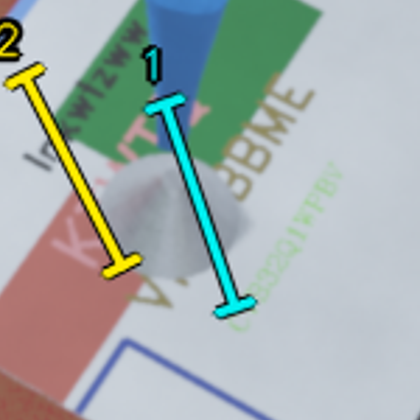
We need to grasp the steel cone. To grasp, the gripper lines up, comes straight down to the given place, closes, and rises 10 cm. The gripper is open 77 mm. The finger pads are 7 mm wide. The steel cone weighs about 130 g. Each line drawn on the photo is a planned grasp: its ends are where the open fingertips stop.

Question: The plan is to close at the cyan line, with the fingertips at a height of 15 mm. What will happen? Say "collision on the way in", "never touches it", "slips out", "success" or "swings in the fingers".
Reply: slips out
